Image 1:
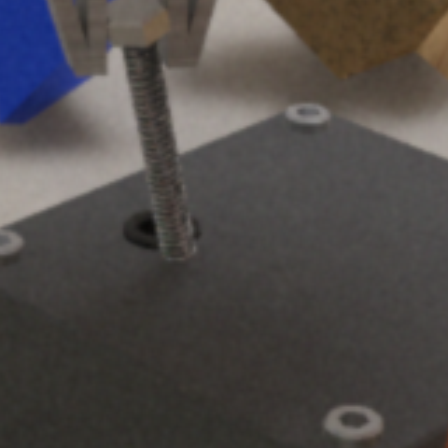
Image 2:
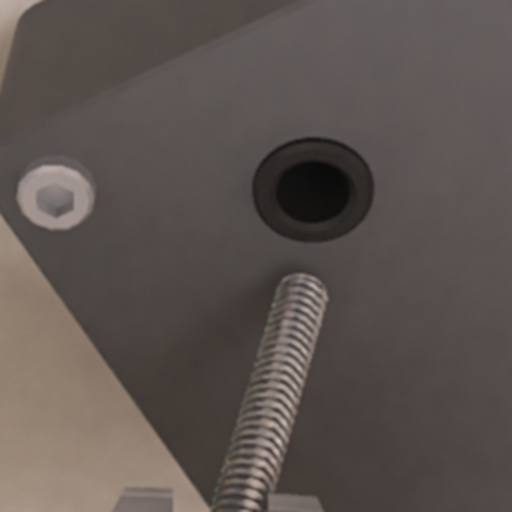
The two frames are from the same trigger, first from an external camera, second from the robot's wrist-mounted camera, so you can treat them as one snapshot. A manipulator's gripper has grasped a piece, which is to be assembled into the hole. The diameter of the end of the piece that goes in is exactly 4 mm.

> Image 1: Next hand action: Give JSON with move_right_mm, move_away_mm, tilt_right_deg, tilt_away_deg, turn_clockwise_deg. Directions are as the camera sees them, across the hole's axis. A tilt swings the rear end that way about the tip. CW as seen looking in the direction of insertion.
{"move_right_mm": -2.0, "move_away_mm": 8.2, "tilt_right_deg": 9, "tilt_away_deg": 9, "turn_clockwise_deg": 0}

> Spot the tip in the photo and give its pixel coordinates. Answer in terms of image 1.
[178, 252]

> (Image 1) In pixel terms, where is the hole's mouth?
[161, 224]

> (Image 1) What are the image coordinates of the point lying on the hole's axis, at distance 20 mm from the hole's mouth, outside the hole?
[161, 59]

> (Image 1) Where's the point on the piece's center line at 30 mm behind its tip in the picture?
[133, 15]

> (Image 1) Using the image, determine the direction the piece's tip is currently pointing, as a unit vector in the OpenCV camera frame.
[0.13, 0.70, 0.70]

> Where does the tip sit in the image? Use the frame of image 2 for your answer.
[303, 290]

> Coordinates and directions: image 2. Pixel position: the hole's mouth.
[313, 196]

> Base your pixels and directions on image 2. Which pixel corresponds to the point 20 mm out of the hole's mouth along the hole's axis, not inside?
[317, 362]

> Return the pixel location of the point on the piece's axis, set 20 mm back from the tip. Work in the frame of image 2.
[248, 479]

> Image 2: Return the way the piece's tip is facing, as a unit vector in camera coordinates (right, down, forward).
[0.29, -0.65, 0.70]

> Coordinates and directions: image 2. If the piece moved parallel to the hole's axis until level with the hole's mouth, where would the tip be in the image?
[303, 286]

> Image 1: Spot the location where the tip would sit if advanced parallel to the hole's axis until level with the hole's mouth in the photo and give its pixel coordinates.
[178, 256]
